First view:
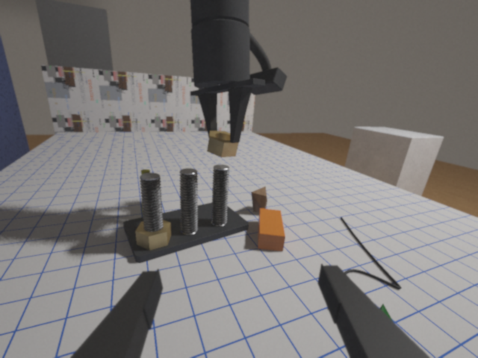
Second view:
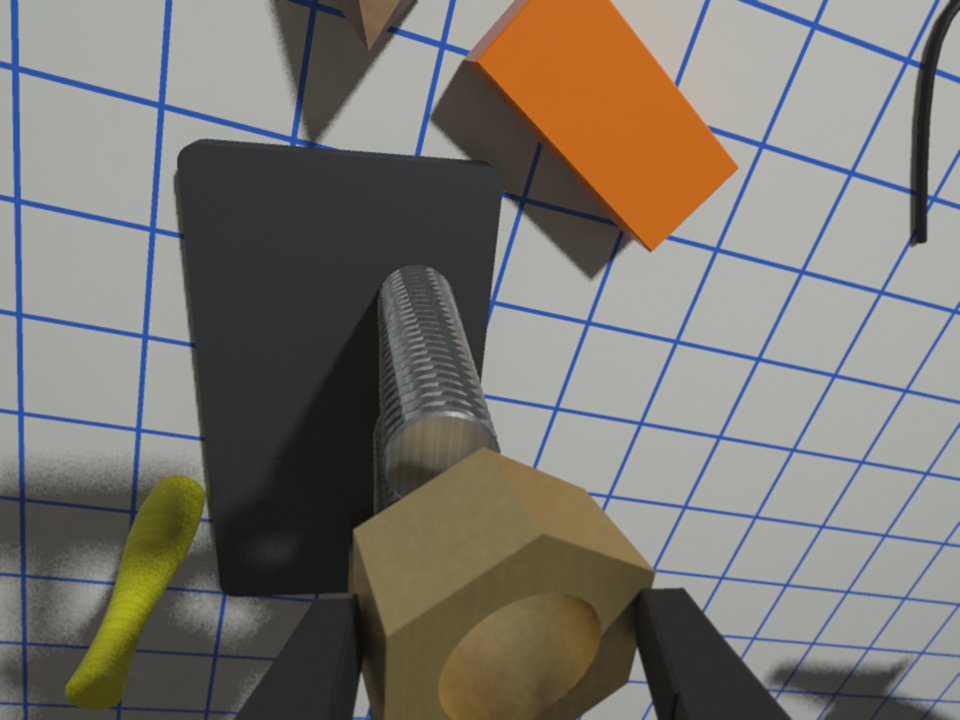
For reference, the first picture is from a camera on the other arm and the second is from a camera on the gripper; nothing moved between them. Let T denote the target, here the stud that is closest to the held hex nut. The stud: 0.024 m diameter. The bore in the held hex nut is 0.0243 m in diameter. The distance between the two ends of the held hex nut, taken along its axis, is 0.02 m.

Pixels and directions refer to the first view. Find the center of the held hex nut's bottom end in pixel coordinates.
(221, 150)
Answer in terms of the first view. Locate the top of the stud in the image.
(221, 166)
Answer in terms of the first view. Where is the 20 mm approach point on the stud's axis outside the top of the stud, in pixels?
(222, 152)
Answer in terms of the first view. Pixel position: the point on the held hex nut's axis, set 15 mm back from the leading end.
(223, 140)
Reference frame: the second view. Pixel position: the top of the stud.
(442, 464)
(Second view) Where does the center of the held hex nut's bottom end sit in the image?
(471, 562)
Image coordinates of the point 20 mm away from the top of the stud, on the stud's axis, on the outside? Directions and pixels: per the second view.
(453, 534)
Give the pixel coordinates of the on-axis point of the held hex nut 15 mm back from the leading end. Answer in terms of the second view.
(507, 632)
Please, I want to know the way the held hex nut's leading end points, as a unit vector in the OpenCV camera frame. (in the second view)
[-0.36, -0.41, 0.84]
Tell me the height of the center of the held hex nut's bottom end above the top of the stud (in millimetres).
24
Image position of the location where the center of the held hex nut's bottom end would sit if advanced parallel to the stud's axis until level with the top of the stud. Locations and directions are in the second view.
(454, 475)
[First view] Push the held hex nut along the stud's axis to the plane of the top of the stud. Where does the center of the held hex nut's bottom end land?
(220, 167)
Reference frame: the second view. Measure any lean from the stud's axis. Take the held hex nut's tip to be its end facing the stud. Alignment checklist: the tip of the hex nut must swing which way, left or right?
right
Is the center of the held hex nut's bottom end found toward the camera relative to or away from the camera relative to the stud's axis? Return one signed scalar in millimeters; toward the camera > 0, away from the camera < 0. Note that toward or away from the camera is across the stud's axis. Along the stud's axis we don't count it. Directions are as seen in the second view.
-3
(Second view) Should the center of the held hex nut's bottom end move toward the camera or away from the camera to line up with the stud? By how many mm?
3 mm toward
